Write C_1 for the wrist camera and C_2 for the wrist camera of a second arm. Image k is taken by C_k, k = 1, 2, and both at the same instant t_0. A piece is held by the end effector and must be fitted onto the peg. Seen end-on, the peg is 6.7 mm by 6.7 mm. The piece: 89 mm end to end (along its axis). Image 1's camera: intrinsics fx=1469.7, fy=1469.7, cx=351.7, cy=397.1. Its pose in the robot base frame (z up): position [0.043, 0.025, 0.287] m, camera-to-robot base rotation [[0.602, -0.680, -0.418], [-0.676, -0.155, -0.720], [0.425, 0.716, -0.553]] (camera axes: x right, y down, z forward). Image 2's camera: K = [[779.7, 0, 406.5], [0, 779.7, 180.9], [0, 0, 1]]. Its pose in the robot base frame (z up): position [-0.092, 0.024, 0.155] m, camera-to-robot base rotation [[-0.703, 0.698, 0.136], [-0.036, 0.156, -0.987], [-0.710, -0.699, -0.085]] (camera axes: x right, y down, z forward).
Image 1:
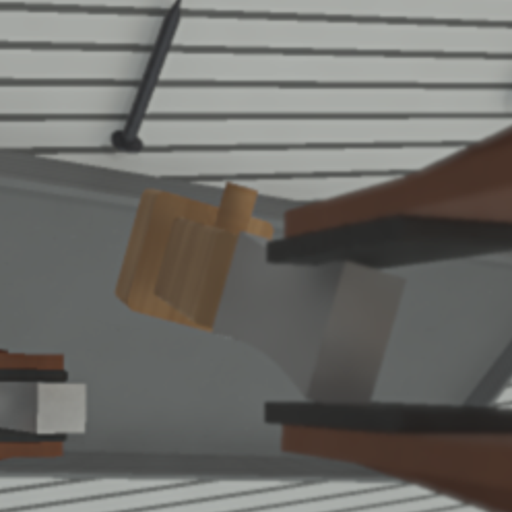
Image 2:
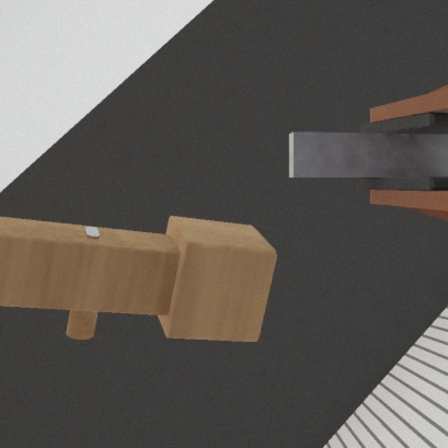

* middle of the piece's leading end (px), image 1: [183, 258]
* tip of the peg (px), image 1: [61, 408]
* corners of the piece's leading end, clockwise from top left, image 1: [143, 186], [252, 218], [221, 327], [112, 297]
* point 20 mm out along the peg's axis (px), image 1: [114, 413]
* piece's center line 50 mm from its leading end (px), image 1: [258, 292]
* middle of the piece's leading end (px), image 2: [255, 281]
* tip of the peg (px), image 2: [291, 155]
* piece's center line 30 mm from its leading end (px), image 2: [65, 265]
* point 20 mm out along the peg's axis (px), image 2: [153, 154]
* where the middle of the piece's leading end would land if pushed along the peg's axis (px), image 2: [281, 280]
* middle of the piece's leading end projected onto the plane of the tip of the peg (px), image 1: [170, 259]

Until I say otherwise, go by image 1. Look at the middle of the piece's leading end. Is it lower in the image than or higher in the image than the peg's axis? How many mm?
higher, 20 mm

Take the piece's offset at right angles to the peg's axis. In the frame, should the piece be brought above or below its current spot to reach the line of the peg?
Below

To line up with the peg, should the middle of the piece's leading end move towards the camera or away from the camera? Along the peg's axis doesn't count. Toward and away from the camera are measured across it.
towards

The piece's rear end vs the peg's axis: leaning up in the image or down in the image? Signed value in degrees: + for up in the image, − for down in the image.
-7

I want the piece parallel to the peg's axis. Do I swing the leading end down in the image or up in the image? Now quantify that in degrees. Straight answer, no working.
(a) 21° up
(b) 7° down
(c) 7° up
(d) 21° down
b

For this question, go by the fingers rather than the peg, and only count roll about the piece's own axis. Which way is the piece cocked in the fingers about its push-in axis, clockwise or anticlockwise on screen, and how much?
clockwise, 14°

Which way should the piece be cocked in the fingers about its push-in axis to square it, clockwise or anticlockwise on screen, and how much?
anticlockwise, 14°

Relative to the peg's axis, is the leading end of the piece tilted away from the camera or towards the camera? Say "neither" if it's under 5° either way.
away

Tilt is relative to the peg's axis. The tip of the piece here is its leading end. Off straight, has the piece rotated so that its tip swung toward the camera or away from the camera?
Away from the camera

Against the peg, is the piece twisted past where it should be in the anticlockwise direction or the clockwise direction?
clockwise
